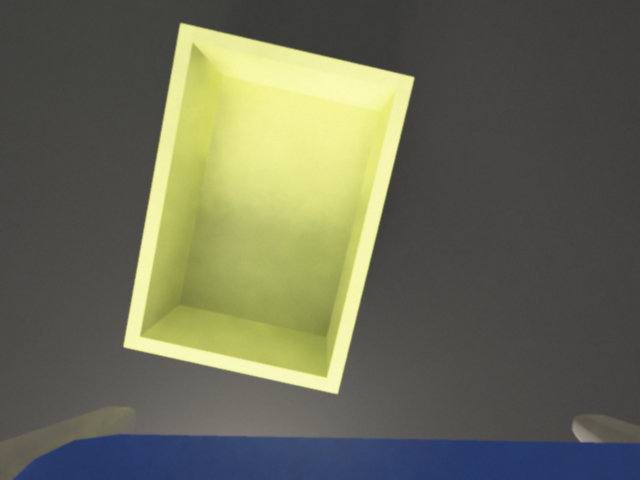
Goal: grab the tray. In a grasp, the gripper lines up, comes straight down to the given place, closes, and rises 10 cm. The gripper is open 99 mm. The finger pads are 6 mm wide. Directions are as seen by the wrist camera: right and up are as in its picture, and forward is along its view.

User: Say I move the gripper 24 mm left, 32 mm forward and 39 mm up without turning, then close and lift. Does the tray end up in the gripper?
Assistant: Yes.

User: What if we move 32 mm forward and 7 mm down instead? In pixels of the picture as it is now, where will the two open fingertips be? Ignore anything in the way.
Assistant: (181, 398) and (510, 403)

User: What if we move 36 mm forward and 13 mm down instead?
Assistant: (185, 413) and (504, 418)

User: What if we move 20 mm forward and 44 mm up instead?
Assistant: (167, 225) and (529, 229)

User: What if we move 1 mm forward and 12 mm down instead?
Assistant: (138, 467) and (572, 475)

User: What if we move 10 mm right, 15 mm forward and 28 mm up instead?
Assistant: (200, 288) and (577, 293)
